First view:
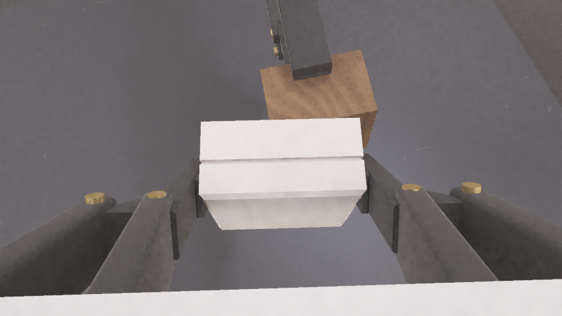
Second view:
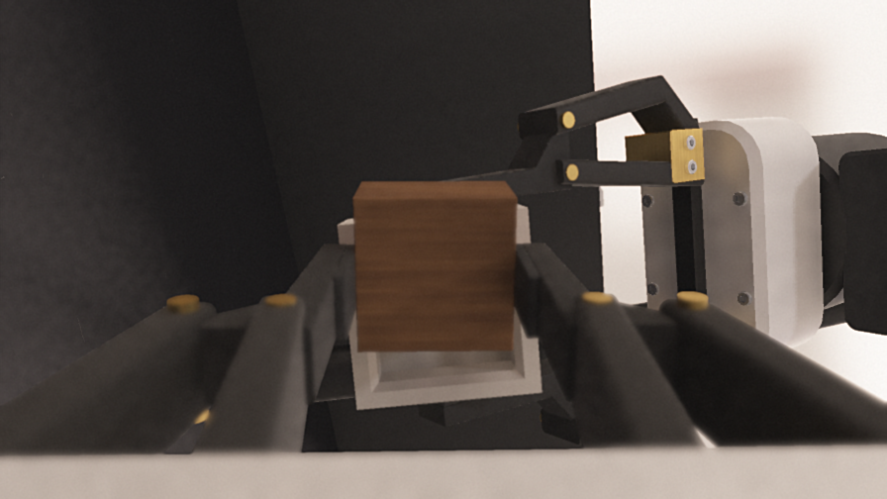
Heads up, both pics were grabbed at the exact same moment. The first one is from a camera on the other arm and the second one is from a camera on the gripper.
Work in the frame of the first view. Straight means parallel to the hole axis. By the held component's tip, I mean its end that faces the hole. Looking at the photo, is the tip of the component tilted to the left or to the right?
To the right.
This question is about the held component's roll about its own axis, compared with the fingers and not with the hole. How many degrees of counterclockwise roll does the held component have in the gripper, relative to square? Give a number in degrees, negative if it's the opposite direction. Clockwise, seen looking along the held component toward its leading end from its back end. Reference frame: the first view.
0
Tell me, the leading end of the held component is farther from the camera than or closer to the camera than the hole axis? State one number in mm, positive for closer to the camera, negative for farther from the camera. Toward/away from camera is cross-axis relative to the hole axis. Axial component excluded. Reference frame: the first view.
-1.6
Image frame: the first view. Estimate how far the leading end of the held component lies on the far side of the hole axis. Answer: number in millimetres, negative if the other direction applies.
1.6
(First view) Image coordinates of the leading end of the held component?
(323, 140)
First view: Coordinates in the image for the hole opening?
(280, 148)
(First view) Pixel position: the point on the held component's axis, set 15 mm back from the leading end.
(315, 103)
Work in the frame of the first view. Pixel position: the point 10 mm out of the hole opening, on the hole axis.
(279, 122)
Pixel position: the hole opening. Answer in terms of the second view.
(441, 310)
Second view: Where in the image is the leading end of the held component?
(433, 250)
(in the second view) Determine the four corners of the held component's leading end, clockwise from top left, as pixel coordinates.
(362, 181), (505, 181), (501, 316), (365, 317)
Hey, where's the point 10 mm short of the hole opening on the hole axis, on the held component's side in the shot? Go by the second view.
(441, 318)
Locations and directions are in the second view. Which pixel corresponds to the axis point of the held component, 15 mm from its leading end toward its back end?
(434, 267)
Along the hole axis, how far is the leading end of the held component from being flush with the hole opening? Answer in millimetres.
2.8 mm
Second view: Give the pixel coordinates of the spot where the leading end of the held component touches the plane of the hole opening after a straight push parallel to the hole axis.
(433, 249)
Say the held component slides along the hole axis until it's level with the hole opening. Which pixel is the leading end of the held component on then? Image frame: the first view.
(324, 147)
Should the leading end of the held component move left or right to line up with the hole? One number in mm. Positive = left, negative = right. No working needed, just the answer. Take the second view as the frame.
-1.9
